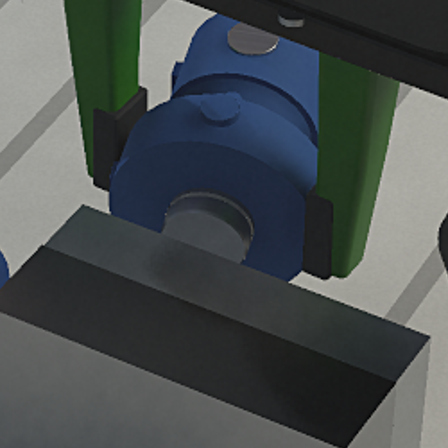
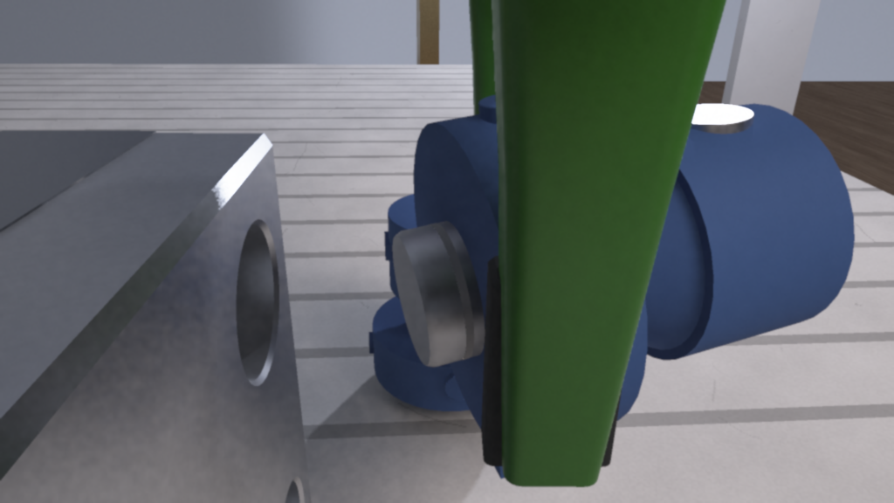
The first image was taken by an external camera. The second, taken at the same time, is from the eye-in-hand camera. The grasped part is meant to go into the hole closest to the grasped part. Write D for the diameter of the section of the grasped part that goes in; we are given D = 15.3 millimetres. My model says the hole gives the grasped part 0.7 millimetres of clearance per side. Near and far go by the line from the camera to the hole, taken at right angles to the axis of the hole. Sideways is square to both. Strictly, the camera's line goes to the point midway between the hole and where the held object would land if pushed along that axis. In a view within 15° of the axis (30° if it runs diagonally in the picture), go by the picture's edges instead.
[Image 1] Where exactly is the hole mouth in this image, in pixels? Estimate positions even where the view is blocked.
(158, 296)

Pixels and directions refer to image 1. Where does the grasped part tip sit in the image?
(203, 243)

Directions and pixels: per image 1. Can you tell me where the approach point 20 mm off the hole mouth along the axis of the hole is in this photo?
(216, 230)

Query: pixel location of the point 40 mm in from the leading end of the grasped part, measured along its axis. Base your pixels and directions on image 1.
(257, 87)

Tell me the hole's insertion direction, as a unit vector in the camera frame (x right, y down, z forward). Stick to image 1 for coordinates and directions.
[-0.50, 0.58, -0.64]

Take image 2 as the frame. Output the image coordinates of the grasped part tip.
(410, 300)

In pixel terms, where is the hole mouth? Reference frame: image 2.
(260, 301)

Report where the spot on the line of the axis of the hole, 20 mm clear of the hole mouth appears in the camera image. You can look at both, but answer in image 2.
(445, 300)

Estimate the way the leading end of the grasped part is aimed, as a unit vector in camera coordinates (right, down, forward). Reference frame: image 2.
[-0.95, 0.22, -0.23]

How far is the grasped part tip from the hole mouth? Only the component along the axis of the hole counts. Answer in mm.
16.1 mm

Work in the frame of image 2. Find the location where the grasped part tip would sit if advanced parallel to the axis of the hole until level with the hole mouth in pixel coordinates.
(261, 301)

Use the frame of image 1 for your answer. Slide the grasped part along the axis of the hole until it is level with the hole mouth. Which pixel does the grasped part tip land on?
(156, 296)

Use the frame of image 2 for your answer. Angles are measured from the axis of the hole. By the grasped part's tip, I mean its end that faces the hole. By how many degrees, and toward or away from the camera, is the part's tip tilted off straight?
10 degrees, toward the camera.

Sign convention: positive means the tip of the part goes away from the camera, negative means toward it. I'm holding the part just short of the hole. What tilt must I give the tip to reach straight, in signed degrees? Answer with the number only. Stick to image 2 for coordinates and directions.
10

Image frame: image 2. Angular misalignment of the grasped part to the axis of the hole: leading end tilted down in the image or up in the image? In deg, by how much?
Down, 13 degrees

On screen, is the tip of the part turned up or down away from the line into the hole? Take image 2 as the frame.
down

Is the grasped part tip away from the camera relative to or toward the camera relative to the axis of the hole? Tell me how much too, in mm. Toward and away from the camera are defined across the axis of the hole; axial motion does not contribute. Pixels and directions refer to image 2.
Away, 0.4 mm
